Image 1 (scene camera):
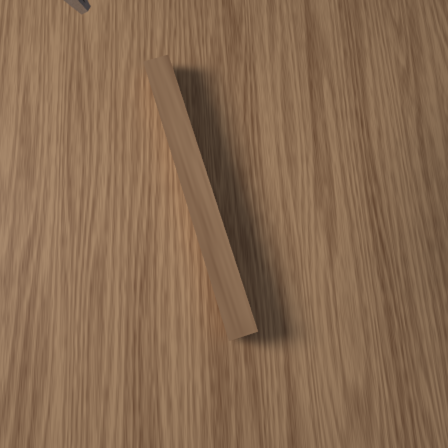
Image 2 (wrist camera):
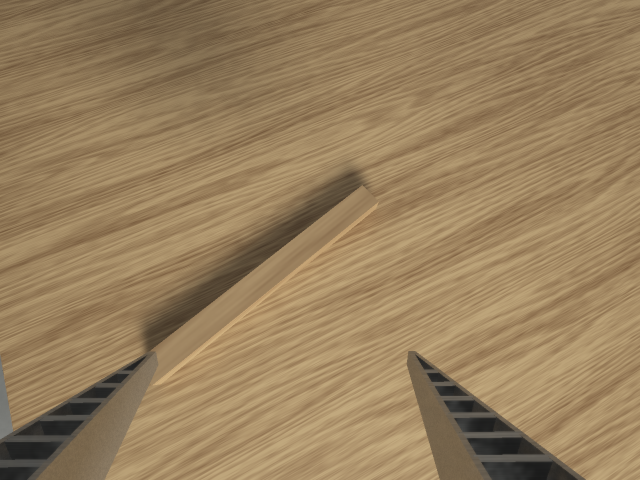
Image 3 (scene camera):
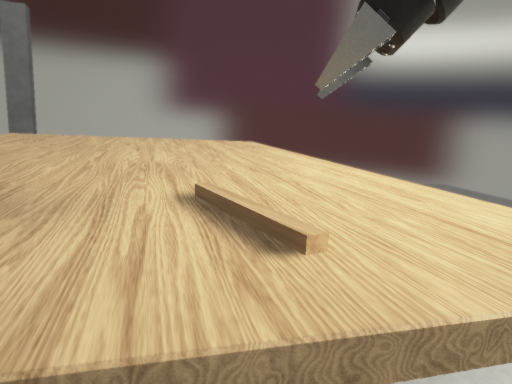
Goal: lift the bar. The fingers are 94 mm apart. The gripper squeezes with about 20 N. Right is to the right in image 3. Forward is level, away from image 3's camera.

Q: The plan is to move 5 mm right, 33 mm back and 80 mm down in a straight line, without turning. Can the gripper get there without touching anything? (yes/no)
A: yes
